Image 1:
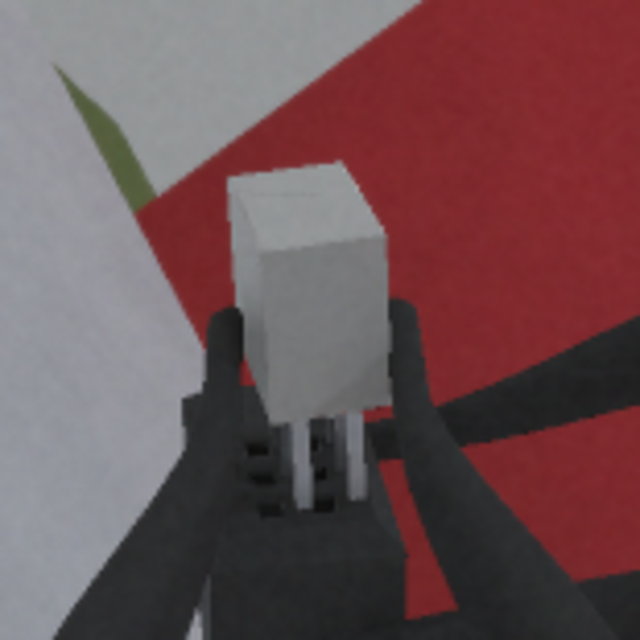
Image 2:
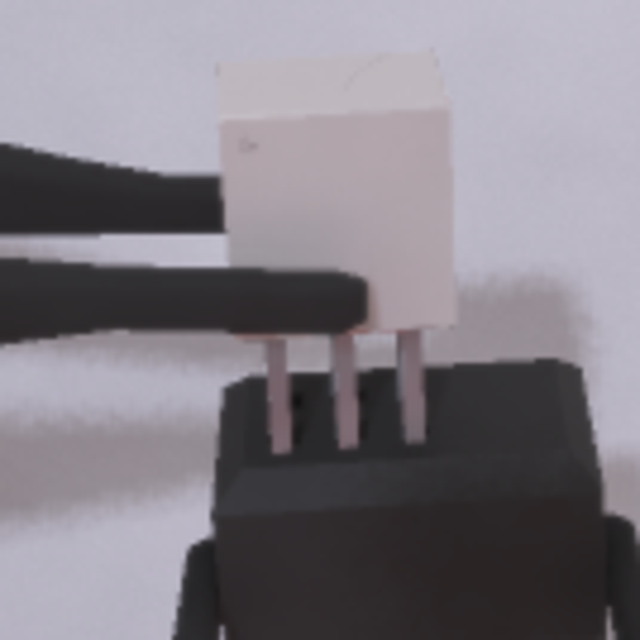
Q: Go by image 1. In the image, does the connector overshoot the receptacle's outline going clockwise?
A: No.

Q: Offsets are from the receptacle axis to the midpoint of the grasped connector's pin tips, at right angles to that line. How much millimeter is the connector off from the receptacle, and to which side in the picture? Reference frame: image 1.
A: 3 mm to the right

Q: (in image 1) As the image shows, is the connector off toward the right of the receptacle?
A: Yes

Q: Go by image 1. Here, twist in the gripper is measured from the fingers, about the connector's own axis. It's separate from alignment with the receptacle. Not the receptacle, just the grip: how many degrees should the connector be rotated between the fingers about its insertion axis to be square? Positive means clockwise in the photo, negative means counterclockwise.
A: 12°

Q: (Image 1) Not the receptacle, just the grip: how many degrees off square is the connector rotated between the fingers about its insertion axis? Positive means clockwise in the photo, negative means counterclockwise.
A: -12°

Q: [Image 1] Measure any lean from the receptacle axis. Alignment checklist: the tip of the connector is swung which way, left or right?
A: right
